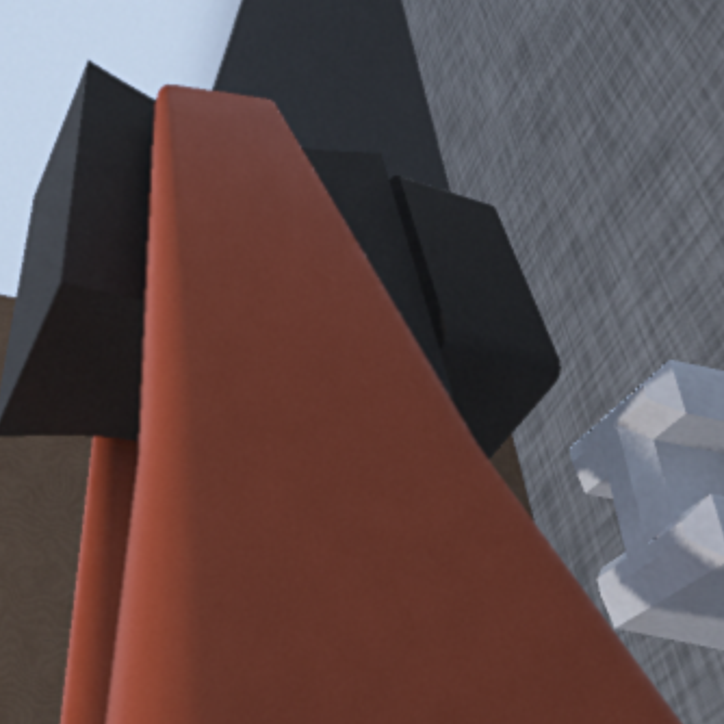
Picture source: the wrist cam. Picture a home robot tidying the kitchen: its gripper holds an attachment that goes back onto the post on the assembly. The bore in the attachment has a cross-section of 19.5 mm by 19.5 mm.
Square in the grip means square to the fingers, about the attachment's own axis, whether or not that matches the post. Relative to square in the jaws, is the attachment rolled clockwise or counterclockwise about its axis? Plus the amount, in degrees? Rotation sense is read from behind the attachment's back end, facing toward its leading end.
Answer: Clockwise, 6 degrees

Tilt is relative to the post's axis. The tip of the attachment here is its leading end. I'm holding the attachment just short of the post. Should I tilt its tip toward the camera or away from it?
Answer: Toward the camera.

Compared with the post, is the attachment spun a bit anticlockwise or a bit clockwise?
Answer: anticlockwise

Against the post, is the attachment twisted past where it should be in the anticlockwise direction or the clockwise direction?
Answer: anticlockwise

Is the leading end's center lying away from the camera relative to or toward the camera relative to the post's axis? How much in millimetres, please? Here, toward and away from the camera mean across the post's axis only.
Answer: Away, 5.4 mm

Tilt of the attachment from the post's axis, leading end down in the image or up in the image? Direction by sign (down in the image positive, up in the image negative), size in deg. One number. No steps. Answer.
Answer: +4
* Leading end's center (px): (465, 356)
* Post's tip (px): (621, 489)
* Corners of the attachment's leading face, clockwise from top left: (494, 199), (568, 372), (435, 525), (390, 343)
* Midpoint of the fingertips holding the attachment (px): (186, 207)
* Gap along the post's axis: 13.7 mm
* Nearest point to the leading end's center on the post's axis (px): (480, 460)
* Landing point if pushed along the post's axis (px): (596, 383)
